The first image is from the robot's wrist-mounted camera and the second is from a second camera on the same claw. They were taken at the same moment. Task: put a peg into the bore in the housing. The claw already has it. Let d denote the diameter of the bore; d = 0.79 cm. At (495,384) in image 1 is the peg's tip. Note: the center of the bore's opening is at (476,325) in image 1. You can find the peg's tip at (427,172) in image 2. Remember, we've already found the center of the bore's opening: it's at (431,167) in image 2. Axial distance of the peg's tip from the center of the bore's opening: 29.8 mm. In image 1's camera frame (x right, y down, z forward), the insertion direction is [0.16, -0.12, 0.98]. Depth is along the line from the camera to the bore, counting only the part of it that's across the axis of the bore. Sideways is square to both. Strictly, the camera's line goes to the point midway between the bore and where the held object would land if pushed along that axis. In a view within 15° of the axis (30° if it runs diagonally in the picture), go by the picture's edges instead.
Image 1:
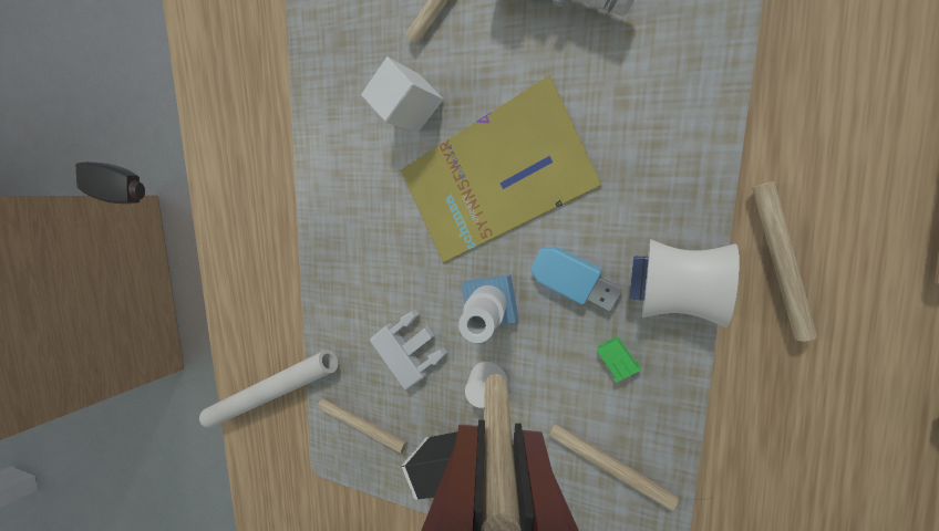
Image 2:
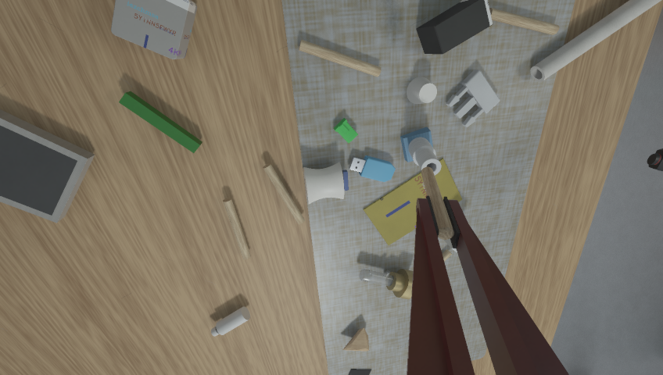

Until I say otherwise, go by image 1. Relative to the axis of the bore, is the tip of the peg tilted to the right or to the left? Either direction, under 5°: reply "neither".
left

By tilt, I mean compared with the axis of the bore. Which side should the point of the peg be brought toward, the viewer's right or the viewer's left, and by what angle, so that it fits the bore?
The viewer's right, 6°

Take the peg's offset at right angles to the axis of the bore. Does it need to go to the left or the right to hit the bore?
left

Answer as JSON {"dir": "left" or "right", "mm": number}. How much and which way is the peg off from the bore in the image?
{"dir": "right", "mm": 14}

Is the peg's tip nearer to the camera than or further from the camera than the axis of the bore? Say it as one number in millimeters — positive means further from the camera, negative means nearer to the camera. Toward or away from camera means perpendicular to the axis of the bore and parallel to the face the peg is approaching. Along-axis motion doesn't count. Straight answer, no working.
8

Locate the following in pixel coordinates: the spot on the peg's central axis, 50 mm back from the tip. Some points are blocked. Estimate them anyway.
(499,478)

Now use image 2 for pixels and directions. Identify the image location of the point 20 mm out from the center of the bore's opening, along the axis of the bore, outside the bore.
(438,179)

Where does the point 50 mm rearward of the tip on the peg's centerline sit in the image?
(439,214)

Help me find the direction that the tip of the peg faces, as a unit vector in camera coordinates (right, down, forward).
[0.15, -0.49, 0.86]

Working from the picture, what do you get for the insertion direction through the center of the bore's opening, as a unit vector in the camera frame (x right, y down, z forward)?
[0.04, -0.49, 0.87]

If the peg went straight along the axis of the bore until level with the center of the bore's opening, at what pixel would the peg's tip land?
(417,154)

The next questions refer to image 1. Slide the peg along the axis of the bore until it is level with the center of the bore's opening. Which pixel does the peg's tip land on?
(502,355)

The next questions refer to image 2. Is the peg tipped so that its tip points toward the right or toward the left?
Its tip points toward the right.
